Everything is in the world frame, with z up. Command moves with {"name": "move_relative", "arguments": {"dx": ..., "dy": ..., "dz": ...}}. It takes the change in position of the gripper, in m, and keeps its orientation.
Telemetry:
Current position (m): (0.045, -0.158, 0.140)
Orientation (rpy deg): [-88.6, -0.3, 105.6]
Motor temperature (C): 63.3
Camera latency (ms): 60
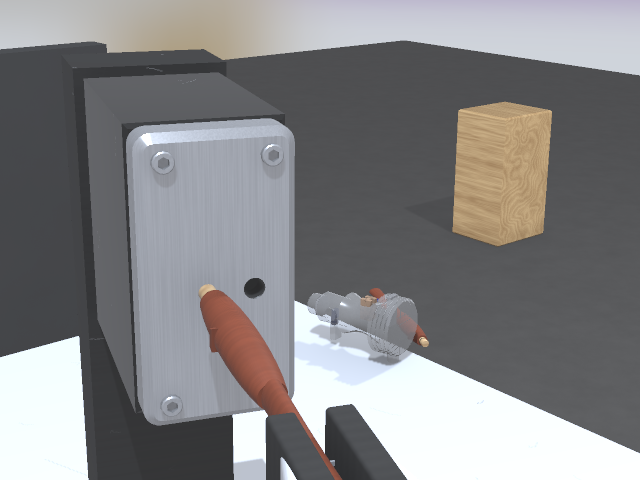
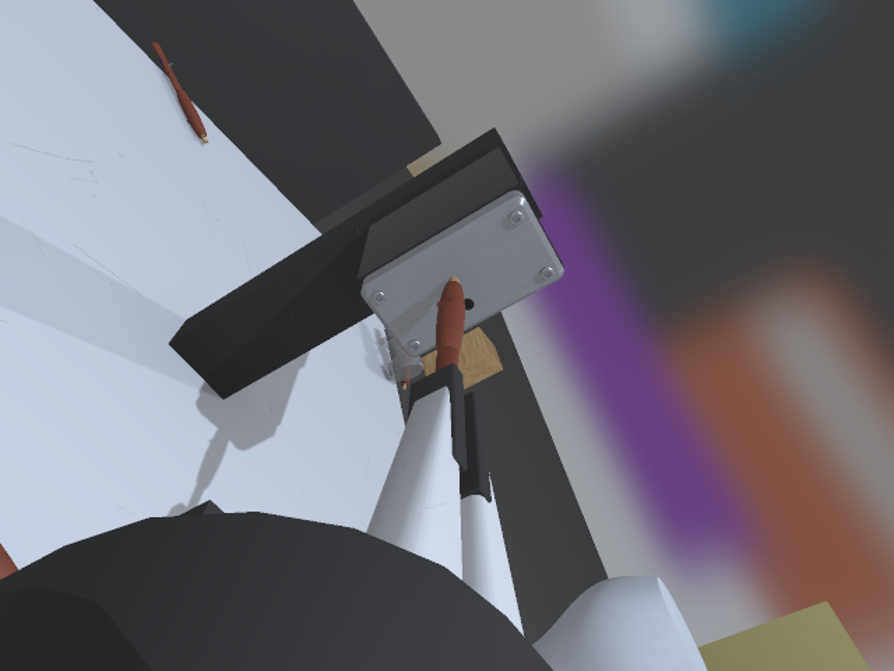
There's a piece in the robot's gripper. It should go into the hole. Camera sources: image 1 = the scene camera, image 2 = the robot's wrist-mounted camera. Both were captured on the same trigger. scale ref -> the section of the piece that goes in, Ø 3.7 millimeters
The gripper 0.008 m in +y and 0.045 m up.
{"name": "move_relative", "arguments": {"dx": 0.000, "dy": 0.008, "dz": 0.045}}
